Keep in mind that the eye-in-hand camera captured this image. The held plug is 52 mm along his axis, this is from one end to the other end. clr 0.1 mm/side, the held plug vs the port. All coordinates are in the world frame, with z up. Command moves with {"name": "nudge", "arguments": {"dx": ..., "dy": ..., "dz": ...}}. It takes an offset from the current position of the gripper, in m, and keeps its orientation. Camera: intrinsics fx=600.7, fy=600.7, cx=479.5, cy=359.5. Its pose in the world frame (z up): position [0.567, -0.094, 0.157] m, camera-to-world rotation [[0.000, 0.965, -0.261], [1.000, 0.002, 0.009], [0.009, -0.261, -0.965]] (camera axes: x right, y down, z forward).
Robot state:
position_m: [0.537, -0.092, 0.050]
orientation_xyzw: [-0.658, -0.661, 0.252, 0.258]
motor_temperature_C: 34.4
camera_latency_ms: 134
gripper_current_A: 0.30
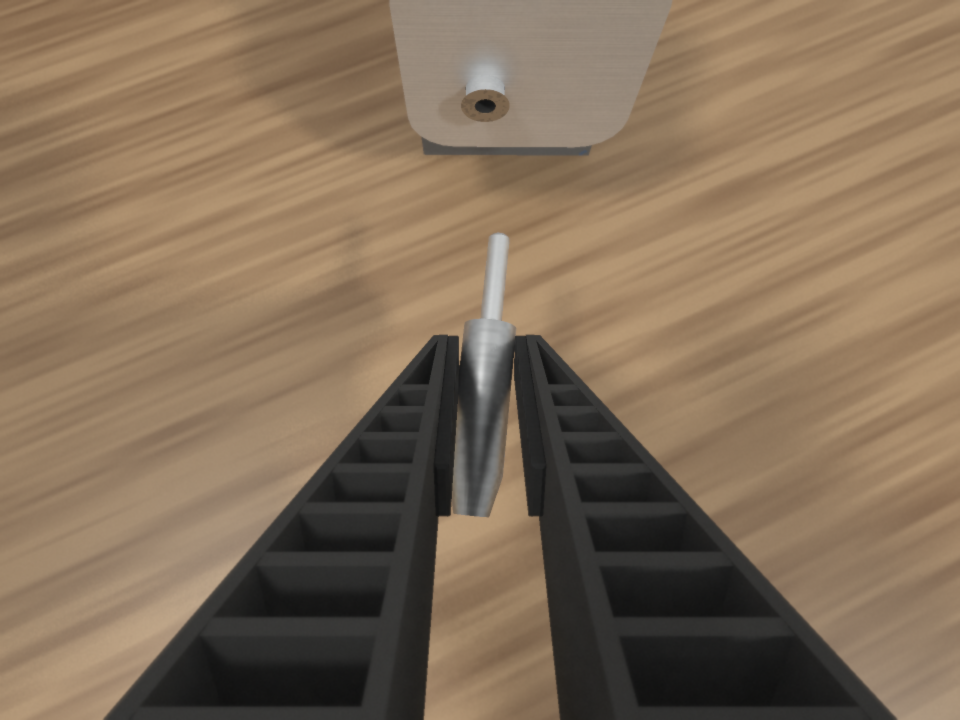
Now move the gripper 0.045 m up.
{"name": "nudge", "arguments": {"dx": 0.000, "dy": 0.000, "dz": 0.045}}
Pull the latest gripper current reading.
0.30 A
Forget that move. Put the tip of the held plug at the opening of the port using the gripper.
{"name": "nudge", "arguments": {"dx": -0.027, "dy": -0.003, "dz": 0.002}}
